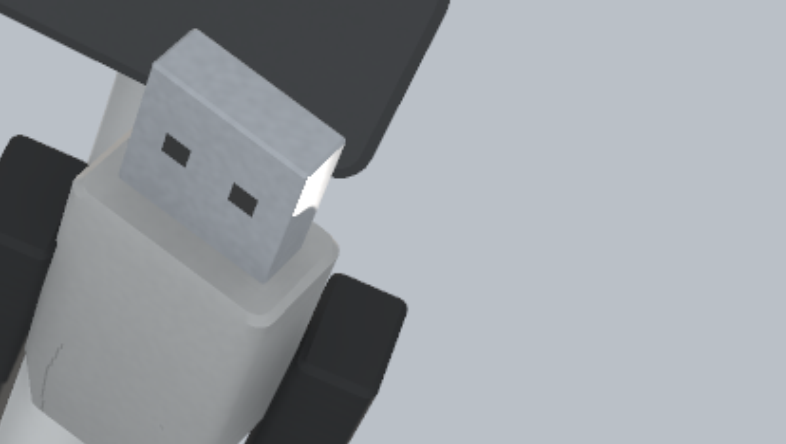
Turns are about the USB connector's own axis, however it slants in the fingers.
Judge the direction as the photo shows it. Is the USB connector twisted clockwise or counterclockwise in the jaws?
Clockwise
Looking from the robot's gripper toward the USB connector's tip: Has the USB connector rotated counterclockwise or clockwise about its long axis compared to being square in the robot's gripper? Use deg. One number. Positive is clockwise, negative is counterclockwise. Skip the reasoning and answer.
-18
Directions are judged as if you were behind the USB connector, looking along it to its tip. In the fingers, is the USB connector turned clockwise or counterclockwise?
Counterclockwise
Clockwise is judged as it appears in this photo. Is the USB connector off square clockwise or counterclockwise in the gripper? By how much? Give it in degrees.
Clockwise, 18 deg
